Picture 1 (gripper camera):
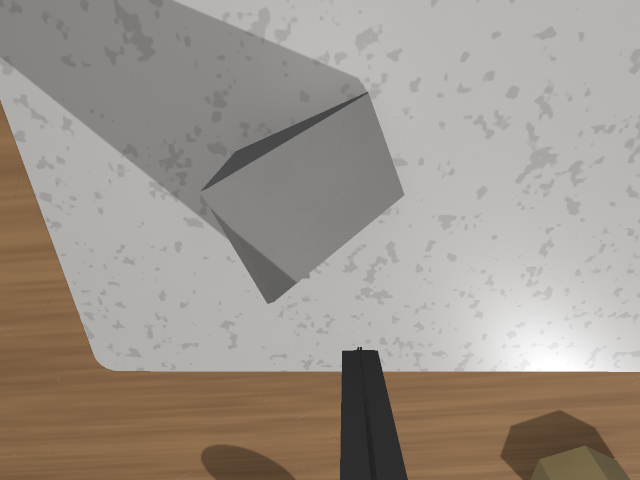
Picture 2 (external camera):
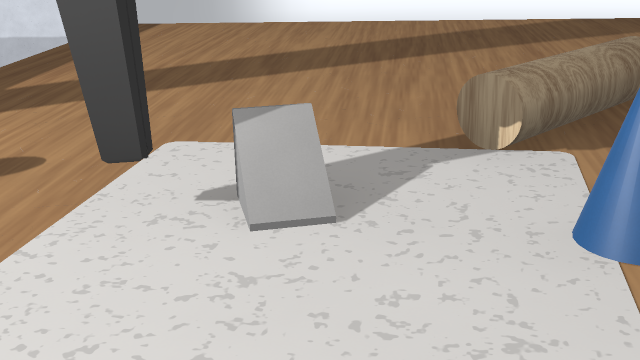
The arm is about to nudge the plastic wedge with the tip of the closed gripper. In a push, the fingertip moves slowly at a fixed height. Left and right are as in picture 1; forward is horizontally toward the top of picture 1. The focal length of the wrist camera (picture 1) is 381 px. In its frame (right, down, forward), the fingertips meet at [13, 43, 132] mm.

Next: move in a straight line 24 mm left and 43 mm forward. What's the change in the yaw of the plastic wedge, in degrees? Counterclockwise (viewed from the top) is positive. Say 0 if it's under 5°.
-23
